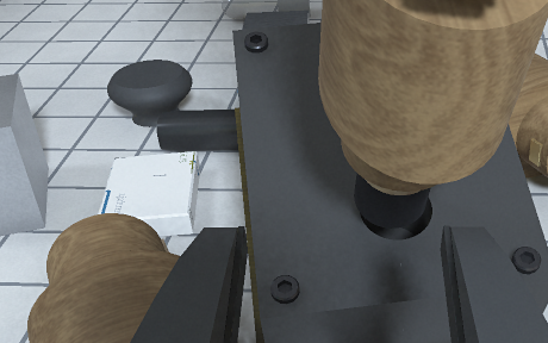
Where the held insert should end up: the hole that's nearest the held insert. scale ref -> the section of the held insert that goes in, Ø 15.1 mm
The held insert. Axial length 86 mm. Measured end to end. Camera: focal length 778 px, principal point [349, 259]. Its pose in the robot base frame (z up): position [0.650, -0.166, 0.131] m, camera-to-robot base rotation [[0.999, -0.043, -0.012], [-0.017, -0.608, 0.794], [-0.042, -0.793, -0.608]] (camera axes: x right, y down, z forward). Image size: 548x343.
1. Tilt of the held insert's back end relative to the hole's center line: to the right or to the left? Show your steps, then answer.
Leading end at [389, 199]
30 mm back along its center line: [409, 100]
If it were straight, that would be at [399, 101]
The difference has a component of 9.9 px to the right
At about 5.74 px/mm, that's 9.9 / 5.74 = 1.7 mm
Its back end leans asin(1.7 / 30) = 3° that way, so its leading end points to the left
Answer: right
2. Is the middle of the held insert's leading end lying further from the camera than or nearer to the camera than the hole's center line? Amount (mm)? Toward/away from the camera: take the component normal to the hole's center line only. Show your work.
Leading end at [389, 199], hole at [395, 208]
Gap along the axis ≈ 4.3 mm
Pushed straight in, it lands at [388, 210]
Its miss has a component of 2.6 px nearer to the camera
Scale that way ≈ 3.9 px/mm
Offset = 2.6 / 3.9 = 0.7 mm
Answer: 0.7 mm nearer
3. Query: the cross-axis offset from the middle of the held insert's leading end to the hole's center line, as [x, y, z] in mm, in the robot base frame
[1.6, 0.4, 0.1]
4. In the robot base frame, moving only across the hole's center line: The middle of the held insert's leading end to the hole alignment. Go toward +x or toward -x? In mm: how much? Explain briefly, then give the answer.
Move to the right ≈ 1.5 mm, along [0.99, -0.12, -0.10]
Move further from the camera ≈ 0.7 mm, along [0.15, 0.92, 0.37]
x: 1.5 × 0.99 + 0.7 × 0.15 = 1.6 mm
Answer: 1.6 mm +x
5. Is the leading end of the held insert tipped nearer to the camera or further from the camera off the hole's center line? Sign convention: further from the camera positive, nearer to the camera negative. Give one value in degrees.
-1
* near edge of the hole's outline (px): [392, 239]
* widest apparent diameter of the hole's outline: 73 px
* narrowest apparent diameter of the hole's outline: 60 px
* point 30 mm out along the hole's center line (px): [406, 115]
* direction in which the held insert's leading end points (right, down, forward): [-0.07, 0.51, 0.86]
